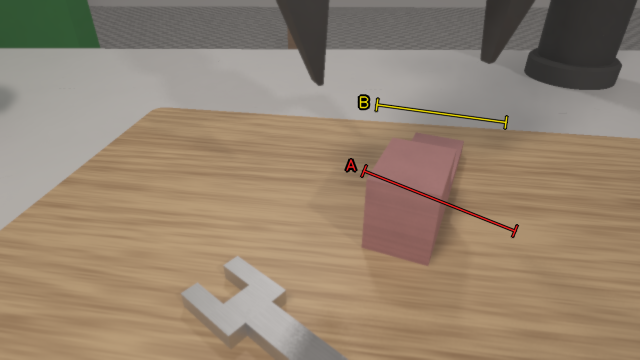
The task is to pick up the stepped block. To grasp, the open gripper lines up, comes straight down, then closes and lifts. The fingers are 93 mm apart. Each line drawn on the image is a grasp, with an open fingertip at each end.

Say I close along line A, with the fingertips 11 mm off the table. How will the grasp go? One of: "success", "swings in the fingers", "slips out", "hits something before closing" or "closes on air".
success
